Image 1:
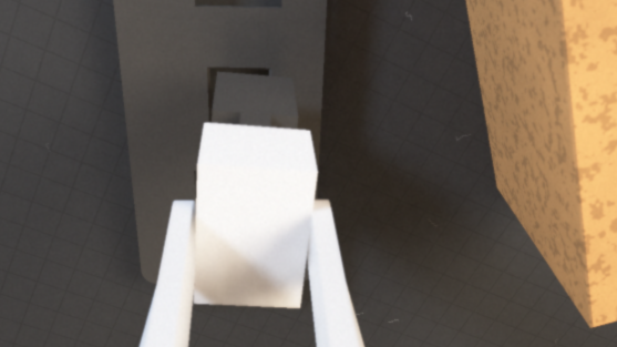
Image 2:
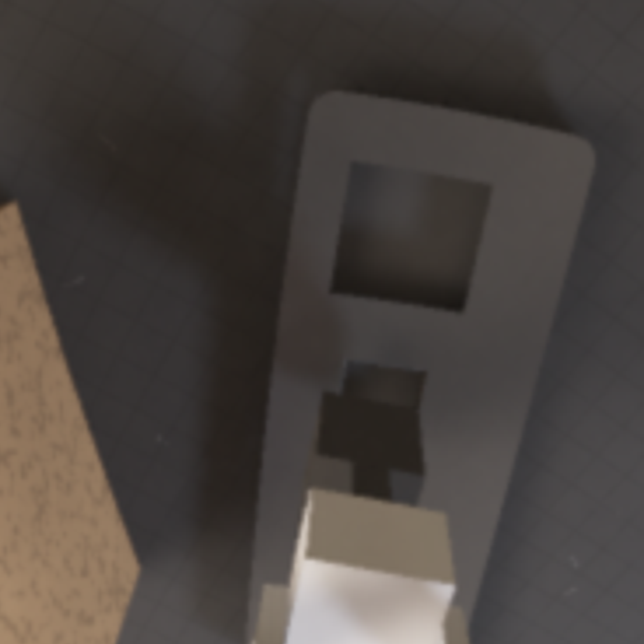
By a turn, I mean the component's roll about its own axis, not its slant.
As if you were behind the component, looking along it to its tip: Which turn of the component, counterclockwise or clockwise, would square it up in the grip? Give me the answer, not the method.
Counterclockwise
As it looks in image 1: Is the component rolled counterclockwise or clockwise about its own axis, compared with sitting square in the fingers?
Clockwise
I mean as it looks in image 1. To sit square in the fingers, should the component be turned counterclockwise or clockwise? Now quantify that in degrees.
Counterclockwise, 4°
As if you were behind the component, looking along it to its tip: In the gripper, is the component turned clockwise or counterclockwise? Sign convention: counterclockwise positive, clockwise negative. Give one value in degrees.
-4
